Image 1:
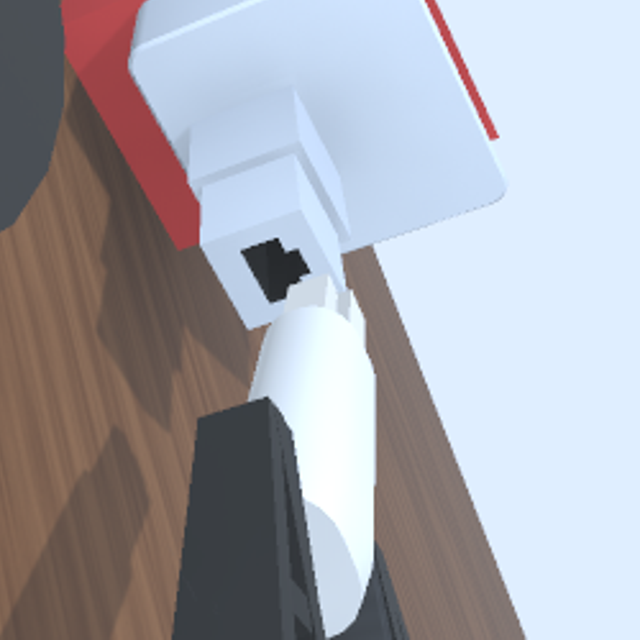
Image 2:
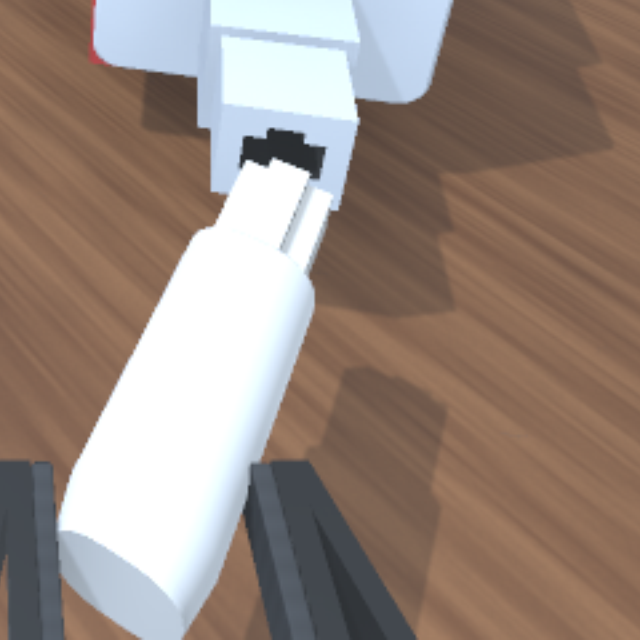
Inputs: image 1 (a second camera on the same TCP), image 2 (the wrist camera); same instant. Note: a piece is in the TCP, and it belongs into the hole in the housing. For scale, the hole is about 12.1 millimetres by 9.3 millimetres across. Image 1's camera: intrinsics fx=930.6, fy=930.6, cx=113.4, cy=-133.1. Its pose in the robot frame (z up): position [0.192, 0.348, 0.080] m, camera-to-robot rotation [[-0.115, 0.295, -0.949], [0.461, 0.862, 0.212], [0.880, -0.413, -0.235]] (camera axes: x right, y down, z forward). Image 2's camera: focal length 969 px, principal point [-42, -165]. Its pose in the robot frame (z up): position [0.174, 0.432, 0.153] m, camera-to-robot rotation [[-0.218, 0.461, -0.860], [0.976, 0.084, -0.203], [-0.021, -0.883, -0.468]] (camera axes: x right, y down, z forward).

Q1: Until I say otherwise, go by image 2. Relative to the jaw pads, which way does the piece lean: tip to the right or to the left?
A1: right
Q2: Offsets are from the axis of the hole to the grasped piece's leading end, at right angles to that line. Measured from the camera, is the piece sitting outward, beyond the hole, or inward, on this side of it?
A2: Inward
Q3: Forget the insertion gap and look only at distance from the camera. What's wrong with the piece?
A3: Too close to the camera.
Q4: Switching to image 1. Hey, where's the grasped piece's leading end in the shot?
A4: [324, 315]
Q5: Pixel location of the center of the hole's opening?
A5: [273, 271]
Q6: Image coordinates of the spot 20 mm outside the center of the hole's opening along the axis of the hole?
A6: [280, 364]
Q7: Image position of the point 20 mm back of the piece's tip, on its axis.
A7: [316, 381]
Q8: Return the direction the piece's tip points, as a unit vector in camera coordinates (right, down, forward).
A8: [0.28, 0.02, 0.96]
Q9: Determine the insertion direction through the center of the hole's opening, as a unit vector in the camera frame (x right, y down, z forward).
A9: [0.11, -0.29, 0.95]
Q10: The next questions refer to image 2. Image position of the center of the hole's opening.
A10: [281, 158]
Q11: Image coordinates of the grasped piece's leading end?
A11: [286, 192]
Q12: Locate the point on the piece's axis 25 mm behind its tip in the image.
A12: [223, 337]
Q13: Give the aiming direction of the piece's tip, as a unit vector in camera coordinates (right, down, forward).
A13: [0.54, -0.41, 0.73]
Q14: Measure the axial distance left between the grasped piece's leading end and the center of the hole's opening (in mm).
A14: 15
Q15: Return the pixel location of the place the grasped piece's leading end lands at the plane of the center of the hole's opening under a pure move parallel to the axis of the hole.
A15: [279, 115]
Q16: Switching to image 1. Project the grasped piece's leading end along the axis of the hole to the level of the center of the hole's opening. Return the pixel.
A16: [315, 249]
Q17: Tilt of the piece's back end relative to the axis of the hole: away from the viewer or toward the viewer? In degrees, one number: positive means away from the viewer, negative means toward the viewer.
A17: -19
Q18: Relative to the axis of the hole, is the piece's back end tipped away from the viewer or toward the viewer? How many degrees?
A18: 19° toward
